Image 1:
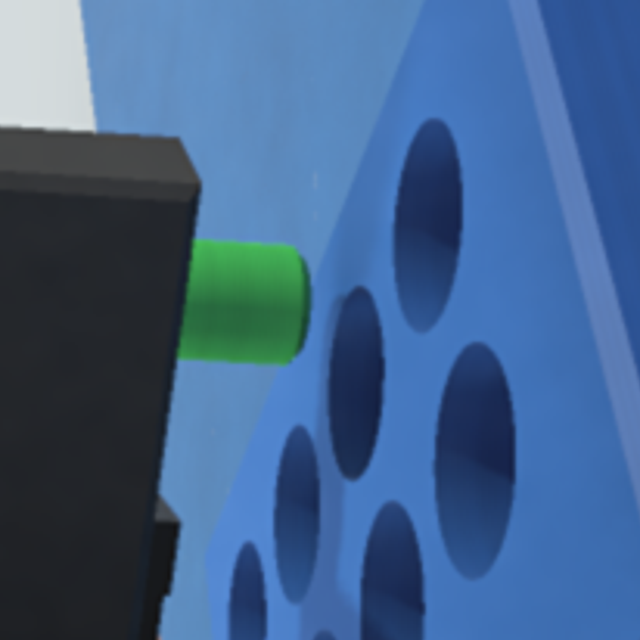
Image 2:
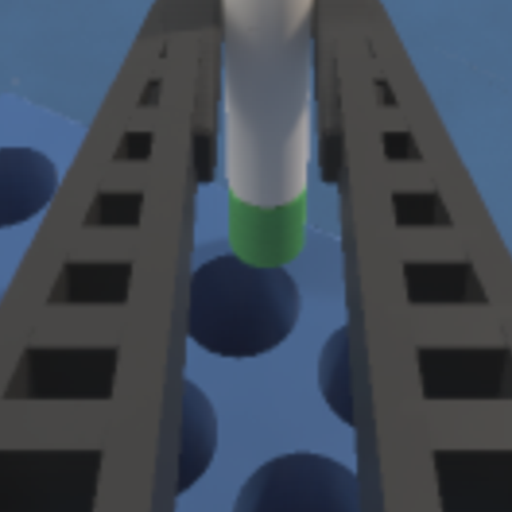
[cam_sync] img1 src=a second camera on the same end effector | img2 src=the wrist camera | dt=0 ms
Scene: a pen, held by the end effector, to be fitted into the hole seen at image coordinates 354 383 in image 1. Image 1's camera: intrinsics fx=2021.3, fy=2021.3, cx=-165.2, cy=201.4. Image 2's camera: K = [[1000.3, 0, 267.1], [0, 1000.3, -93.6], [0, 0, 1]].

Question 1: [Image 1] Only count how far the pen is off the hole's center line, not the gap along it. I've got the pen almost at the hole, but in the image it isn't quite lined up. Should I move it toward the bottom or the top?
bottom
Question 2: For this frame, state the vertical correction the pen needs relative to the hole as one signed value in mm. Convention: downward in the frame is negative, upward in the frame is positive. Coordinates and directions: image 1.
-6 mm
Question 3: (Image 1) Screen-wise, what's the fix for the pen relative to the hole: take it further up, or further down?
Take it further down on the screen.
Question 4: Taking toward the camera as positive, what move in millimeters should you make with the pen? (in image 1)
5 mm
